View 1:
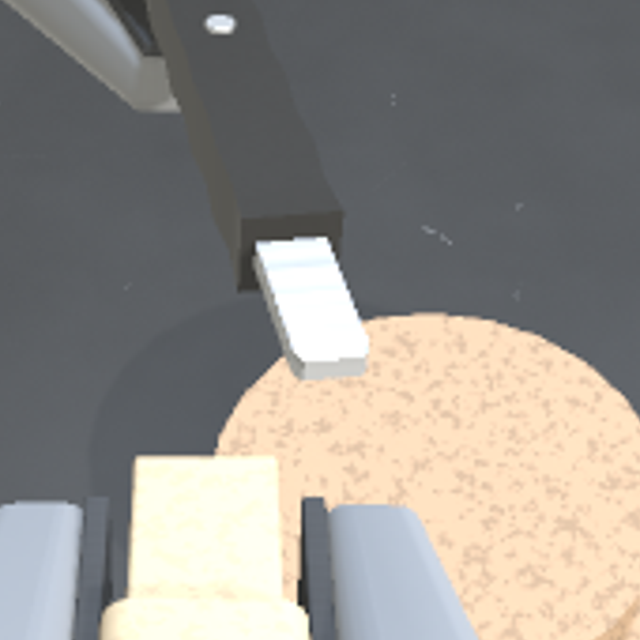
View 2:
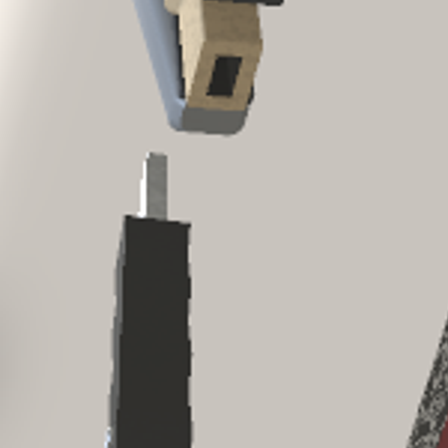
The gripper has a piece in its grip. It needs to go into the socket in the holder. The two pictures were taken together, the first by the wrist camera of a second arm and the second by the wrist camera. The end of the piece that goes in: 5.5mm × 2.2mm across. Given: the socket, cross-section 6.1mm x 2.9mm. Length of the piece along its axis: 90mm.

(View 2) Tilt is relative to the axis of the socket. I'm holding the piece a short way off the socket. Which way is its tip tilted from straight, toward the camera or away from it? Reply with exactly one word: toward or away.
away
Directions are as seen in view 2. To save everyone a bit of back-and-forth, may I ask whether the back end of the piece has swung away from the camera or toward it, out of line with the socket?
Toward
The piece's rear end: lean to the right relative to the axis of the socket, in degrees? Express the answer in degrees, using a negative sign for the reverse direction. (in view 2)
-3
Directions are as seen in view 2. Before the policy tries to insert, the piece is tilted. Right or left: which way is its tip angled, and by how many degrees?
Right, 3 degrees
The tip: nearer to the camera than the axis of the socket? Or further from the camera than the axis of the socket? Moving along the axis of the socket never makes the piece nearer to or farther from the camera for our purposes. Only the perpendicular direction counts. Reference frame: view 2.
further
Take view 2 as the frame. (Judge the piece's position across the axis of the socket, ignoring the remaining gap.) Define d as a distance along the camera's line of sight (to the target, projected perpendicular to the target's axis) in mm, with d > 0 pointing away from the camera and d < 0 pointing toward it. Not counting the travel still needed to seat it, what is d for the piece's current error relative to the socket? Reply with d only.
7.1
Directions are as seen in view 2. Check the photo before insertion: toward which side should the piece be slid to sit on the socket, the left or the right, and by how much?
The right, 8.7 mm
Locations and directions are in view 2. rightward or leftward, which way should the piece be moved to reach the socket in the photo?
rightward
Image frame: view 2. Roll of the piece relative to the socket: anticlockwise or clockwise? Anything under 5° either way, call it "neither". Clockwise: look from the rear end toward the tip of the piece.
neither
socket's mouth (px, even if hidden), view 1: (205, 495)
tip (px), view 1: (334, 368)
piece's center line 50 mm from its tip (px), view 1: (203, 20)
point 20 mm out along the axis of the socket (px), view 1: (206, 338)
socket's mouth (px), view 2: (224, 76)
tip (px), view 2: (153, 169)
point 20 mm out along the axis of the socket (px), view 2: (240, 215)
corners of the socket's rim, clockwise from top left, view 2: (217, 54), (243, 56), (231, 98), (206, 95)
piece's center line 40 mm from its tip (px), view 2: (148, 423)
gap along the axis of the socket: 6.1 mm
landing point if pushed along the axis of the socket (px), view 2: (150, 130)
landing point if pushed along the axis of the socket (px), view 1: (338, 418)
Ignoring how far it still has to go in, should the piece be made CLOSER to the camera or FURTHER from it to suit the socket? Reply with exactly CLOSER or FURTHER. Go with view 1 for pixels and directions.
FURTHER
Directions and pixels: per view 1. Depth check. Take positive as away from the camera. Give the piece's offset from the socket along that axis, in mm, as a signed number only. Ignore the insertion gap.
-6.1
